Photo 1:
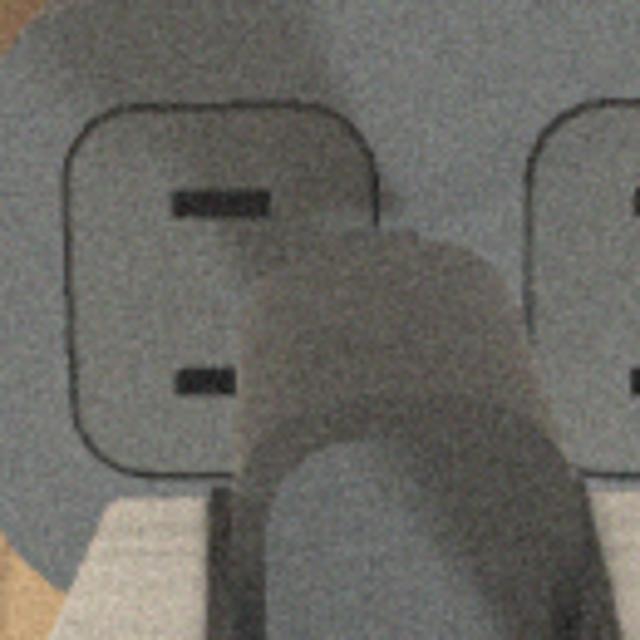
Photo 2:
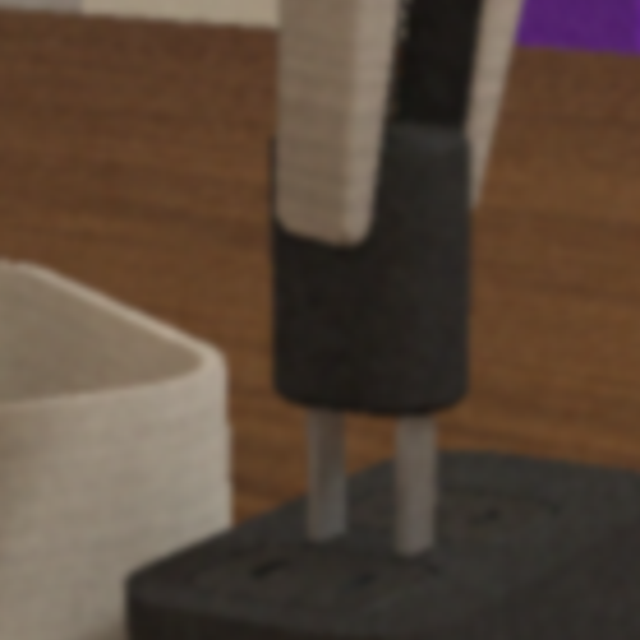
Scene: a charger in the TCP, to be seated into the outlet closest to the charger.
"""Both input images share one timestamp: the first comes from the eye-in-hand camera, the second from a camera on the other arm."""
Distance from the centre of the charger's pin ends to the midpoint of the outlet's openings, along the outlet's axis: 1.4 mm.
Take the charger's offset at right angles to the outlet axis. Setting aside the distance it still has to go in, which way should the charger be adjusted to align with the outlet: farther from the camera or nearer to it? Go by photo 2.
Nearer
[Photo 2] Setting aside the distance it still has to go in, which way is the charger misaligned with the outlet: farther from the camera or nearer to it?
Farther
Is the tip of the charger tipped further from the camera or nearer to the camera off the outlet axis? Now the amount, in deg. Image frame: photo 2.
nearer, 2°
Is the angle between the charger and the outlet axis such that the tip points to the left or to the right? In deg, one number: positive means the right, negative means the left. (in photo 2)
-1
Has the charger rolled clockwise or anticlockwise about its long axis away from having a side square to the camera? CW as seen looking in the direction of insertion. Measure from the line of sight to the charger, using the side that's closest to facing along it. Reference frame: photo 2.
clockwise
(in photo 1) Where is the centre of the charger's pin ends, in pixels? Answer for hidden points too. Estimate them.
[369, 329]
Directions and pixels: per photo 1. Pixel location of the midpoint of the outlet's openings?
[222, 294]
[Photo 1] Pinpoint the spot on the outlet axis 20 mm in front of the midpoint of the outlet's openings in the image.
[201, 386]
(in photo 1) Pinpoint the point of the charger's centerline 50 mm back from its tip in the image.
[408, 627]
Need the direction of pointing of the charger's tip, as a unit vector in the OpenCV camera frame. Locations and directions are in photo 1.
[0.01, -0.24, 0.97]
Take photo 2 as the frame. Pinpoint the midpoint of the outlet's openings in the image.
[311, 576]
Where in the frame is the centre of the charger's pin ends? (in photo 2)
[370, 545]
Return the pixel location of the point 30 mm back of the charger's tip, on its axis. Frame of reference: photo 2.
[371, 301]
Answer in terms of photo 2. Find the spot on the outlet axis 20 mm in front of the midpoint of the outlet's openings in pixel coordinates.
[306, 412]
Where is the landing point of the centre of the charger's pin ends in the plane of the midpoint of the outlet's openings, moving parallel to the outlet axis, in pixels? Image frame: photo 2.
[370, 556]
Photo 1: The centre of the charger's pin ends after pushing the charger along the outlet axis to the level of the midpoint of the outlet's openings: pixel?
[370, 322]
